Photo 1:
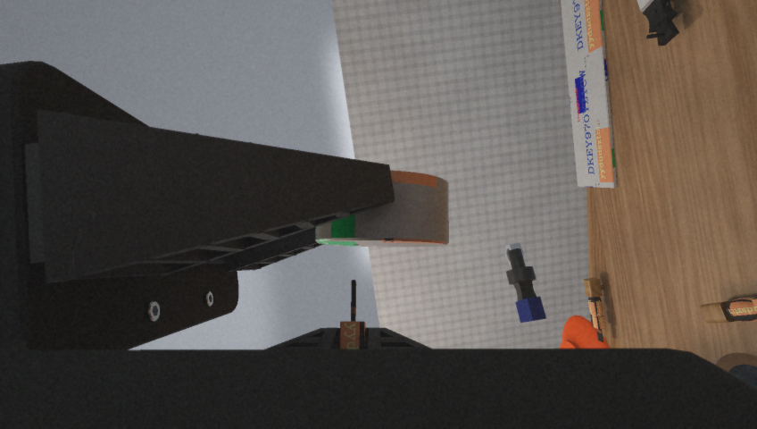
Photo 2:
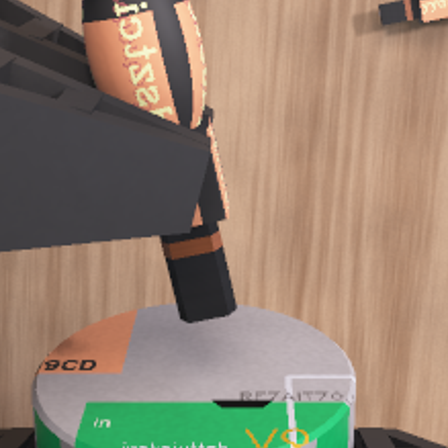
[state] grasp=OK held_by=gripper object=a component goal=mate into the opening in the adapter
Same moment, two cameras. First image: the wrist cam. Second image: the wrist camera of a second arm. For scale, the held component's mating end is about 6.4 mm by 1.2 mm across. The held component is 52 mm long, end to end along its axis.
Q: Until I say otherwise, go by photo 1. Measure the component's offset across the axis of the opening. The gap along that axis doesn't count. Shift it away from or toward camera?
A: Away
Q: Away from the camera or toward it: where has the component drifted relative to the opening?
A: Toward it
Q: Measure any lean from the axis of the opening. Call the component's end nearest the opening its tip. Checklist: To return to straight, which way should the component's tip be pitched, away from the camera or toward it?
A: The tip should be pitched 12° toward the camera.
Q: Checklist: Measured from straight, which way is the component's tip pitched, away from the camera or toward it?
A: The tip is pitched 12° away from the camera.
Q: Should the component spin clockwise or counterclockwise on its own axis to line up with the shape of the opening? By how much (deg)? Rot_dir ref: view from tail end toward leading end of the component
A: clockwise, 1 deg
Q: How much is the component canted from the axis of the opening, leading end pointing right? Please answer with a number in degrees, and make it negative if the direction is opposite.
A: -1
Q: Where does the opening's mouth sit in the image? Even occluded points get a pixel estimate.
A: [356, 244]
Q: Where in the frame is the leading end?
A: [353, 281]
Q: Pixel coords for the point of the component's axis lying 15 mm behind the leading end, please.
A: [353, 334]
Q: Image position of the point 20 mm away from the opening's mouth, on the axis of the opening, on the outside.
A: [354, 311]
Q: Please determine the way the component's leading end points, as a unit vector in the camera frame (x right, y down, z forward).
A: [0.00, -0.95, 0.32]
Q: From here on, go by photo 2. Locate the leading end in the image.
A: [208, 317]
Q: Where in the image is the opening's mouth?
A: [242, 403]
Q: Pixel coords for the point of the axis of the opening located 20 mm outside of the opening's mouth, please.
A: [242, 238]
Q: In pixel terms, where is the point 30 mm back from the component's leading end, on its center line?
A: [144, 47]
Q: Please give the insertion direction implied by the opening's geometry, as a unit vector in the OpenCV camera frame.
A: [0.00, 0.95, 0.32]
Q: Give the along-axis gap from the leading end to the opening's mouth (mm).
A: 10.9 mm
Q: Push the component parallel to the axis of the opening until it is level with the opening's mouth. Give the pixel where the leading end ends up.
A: [210, 405]
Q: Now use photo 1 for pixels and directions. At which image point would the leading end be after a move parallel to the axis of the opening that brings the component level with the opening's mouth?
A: [354, 244]
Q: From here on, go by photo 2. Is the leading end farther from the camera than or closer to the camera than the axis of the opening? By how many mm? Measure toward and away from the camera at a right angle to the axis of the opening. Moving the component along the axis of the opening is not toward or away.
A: closer, 0.2 mm
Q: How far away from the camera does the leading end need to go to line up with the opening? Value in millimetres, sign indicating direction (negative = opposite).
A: 0.2
